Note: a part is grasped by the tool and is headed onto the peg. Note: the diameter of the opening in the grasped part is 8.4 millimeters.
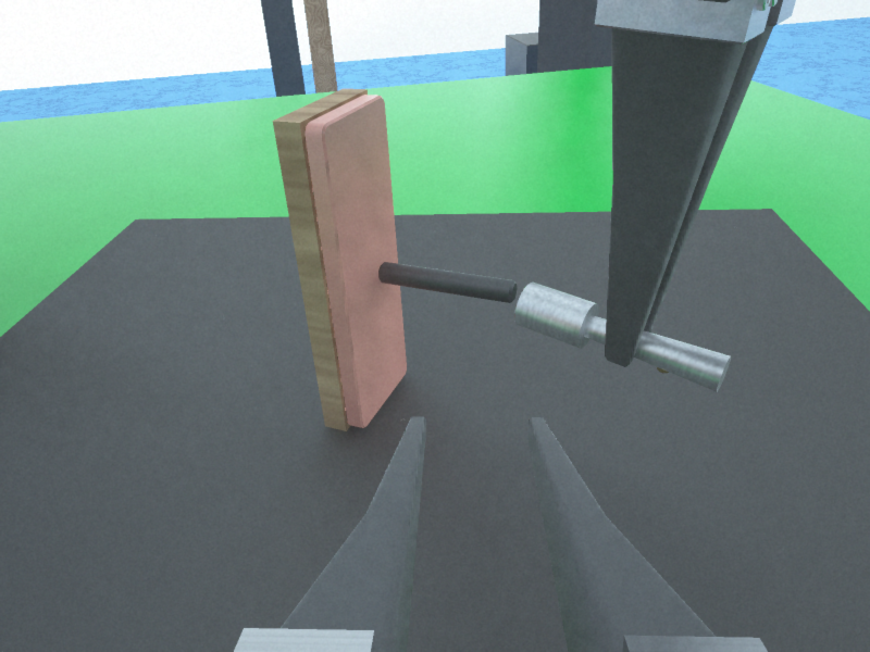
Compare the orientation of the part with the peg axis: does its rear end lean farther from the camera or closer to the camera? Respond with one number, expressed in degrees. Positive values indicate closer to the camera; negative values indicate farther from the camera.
9.2
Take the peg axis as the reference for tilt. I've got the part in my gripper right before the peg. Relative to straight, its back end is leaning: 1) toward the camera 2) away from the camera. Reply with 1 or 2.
1
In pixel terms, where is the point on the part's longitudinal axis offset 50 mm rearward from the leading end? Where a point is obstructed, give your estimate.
(672, 355)
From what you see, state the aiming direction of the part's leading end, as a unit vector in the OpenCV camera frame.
[-0.82, -0.33, 0.47]
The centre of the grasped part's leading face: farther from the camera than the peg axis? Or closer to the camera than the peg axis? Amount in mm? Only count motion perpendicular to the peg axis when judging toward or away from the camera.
Farther, 1.9 mm
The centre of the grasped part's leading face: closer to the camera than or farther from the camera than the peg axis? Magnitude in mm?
Farther, 1.9 mm
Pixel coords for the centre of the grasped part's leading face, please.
(525, 303)
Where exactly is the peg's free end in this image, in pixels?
(514, 292)
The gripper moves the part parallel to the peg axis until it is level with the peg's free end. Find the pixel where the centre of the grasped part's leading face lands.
(514, 301)
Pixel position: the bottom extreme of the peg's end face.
(513, 300)
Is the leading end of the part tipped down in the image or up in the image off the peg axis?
Up
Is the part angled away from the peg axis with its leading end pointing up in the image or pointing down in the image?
Up
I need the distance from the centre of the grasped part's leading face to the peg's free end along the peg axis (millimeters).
3.9 mm
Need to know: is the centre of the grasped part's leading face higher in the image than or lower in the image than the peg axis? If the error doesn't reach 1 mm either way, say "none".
Lower
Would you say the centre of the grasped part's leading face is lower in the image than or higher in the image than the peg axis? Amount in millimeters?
Lower, 3.2 mm
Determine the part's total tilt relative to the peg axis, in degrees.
13.5 degrees
